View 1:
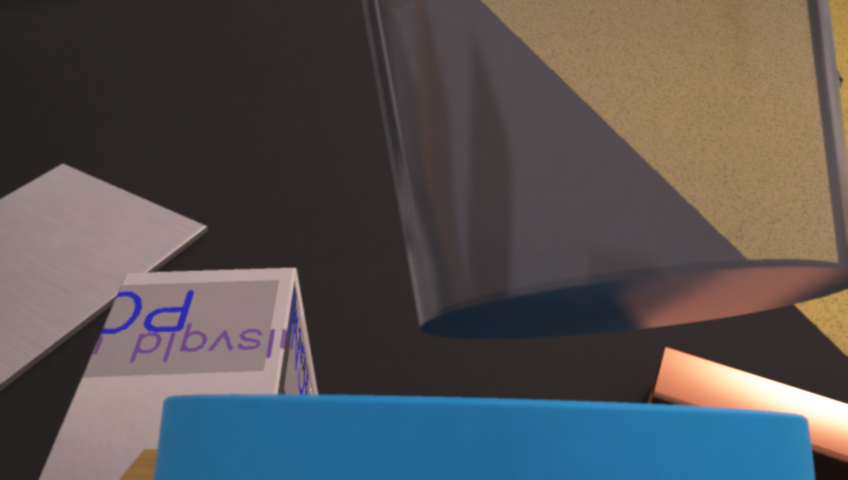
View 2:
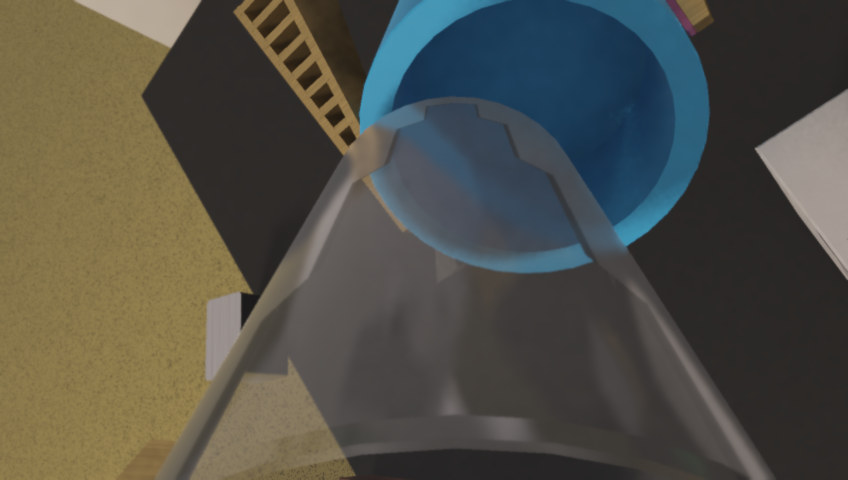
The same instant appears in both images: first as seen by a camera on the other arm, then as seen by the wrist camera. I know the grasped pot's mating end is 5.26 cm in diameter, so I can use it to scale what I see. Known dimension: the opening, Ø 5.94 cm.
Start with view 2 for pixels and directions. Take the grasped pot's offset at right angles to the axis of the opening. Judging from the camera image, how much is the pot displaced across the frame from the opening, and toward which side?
14.9 mm toward the left

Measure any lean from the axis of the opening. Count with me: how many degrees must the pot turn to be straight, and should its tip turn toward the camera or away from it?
5 degrees, toward the camera.

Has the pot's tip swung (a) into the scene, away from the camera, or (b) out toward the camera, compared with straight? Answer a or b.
a

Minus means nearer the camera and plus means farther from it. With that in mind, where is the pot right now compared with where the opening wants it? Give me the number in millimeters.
+11.9 mm

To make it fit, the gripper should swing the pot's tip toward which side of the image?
Right

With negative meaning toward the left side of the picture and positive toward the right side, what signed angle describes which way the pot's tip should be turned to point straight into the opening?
+4°
